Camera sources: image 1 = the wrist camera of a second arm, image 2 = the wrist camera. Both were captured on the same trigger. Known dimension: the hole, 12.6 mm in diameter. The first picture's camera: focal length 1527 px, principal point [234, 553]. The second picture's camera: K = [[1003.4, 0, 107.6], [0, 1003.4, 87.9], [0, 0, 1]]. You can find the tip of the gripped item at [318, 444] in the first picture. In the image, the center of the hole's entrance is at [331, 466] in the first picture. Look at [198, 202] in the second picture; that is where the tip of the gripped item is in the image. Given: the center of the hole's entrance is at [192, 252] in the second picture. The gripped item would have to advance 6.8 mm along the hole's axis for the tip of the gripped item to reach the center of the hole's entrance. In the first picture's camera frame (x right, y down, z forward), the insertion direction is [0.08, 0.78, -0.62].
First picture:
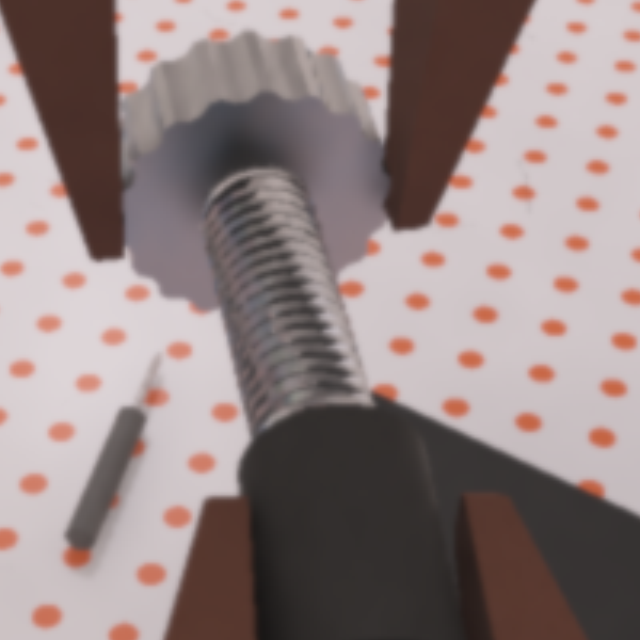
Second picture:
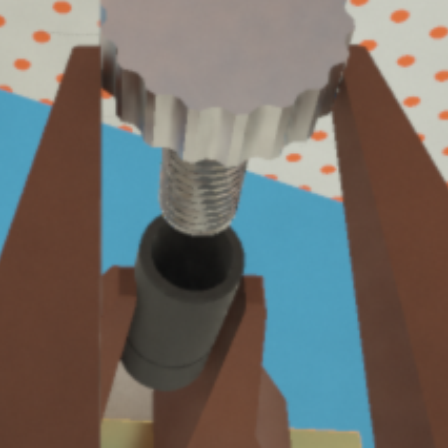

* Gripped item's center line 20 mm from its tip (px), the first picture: [278, 294]
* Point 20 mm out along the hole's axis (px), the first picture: [305, 306]
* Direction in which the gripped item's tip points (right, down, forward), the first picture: [0.16, 0.78, -0.60]
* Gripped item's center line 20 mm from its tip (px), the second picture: [209, 125]
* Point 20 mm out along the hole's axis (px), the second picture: [215, 181]
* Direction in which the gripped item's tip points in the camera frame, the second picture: [0.00, 0.60, 0.80]
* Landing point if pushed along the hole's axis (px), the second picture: [191, 225]
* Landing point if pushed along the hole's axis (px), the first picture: [327, 502]
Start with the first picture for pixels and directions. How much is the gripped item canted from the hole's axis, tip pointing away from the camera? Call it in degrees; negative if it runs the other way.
2
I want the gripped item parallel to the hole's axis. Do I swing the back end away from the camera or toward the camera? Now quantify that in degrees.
2° away
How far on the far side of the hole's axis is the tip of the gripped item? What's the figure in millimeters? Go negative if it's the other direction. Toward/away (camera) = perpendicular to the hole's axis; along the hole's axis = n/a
4.6
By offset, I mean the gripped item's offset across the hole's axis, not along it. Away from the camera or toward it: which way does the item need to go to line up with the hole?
toward
